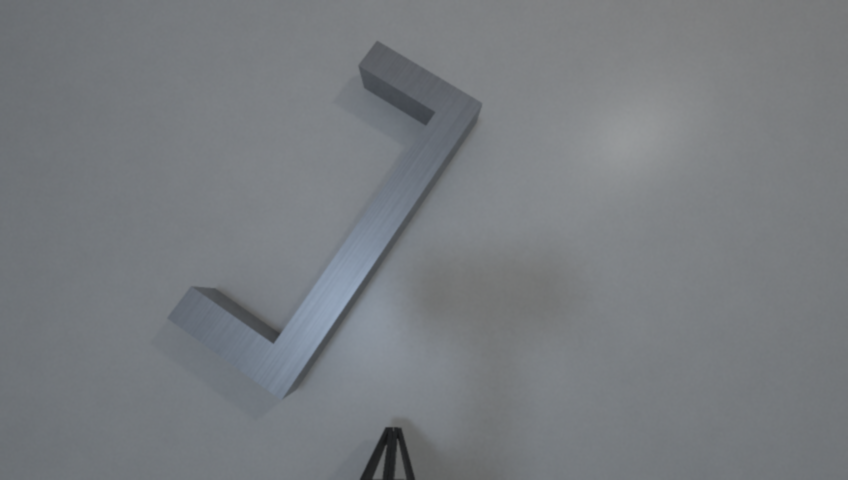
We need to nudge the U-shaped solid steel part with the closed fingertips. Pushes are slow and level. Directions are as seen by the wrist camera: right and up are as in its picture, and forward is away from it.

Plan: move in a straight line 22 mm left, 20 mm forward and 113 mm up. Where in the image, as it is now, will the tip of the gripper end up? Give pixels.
[346, 150]

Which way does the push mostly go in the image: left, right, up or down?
up

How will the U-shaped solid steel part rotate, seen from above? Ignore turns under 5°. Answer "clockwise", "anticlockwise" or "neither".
neither
